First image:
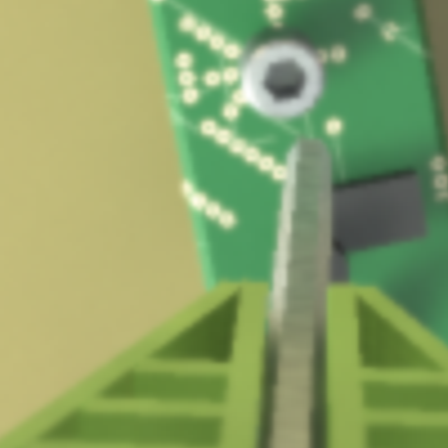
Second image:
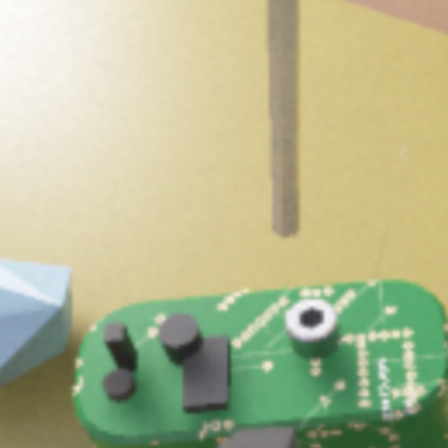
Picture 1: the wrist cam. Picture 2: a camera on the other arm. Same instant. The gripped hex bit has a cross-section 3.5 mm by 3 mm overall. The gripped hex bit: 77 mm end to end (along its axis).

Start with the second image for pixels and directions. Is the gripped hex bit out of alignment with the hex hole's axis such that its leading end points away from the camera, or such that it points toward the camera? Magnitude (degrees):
4 degrees toward
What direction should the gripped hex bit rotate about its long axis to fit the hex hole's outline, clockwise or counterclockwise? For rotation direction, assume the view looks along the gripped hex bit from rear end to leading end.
counterclockwise
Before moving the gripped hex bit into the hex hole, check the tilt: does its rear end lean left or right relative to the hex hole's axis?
right
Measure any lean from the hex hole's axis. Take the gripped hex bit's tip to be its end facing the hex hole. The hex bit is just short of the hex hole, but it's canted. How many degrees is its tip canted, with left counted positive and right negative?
+8°
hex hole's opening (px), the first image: [284, 80]
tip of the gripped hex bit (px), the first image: [309, 156]
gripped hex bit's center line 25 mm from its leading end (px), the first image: [304, 232]
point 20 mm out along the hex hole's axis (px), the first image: [310, 154]
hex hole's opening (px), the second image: [311, 318]
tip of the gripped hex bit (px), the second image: [286, 229]
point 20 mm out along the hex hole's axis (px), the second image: [289, 224]
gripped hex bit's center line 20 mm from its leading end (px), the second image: [284, 99]
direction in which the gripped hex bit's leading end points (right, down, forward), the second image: [-0.13, 0.66, 0.74]
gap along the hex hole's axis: 19.0 mm
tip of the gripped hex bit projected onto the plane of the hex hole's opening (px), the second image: [307, 318]
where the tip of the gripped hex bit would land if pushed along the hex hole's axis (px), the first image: [285, 86]
